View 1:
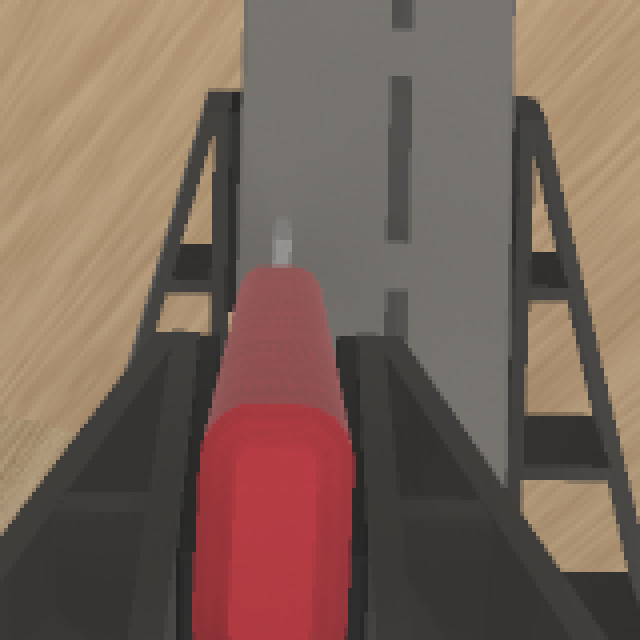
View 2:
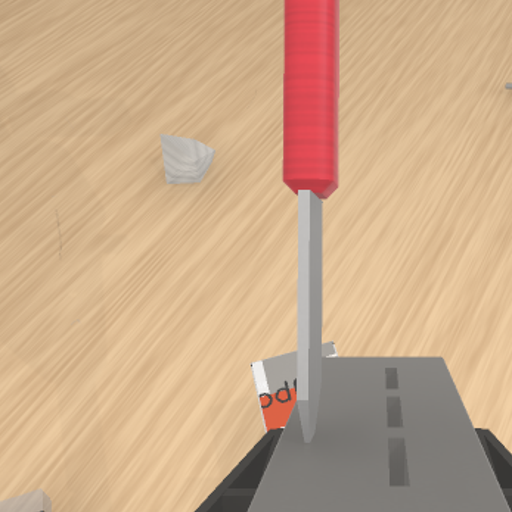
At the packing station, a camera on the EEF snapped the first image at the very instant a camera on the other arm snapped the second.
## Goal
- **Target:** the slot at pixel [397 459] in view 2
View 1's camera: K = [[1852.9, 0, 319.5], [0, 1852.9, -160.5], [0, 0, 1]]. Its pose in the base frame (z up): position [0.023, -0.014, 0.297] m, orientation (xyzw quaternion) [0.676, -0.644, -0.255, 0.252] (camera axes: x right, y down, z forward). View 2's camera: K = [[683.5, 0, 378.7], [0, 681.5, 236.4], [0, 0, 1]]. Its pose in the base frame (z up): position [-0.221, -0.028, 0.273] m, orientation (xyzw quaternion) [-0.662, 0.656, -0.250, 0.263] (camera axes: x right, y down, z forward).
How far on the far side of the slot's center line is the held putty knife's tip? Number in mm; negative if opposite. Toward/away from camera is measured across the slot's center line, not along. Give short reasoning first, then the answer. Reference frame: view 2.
View 2: tip at [309, 437], slot at [397, 459]
View 1: tip at [279, 294], slot at [394, 374]
Let g be the gap along the axis, d the offset away from view 2's camera, and s the offset to the right in view 2
s ≈ -13.9 mm
In view 2 it looks 3.4 mm out along the axis: 0.94 g + 0.34 d + 0.02 s = 3.4
In view 1 it looks -12.3 mm out along the axis: 0.23 g - 0.95 d + 0.22 s = -12.3
Solving: g = 0.4 mm, d = 9.8 mm
So: +9.8

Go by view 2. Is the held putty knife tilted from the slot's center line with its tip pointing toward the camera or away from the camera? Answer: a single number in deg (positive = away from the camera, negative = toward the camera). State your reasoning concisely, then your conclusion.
If it were straight, the held putty knife would be seen about 72° from end-on
It's seen about 76° from end-on
Its back end leans 76 - 72 = 4° away from the camera, so its tip points toward the camera
So: -4

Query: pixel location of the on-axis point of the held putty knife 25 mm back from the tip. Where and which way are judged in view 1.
[278, 318]

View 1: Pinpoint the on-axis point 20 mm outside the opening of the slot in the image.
[404, 415]

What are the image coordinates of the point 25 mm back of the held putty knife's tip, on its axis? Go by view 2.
[310, 286]

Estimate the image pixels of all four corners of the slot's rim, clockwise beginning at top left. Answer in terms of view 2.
[387, 437], [404, 437], [409, 486], [389, 486]

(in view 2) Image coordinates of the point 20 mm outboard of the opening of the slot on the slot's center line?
[398, 329]

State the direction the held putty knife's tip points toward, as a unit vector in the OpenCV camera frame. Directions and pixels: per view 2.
[0.00, 1.00, -0.04]

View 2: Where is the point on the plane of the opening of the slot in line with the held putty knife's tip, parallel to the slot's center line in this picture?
[309, 439]

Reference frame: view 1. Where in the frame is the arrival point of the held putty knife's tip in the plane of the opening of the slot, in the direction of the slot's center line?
[279, 294]
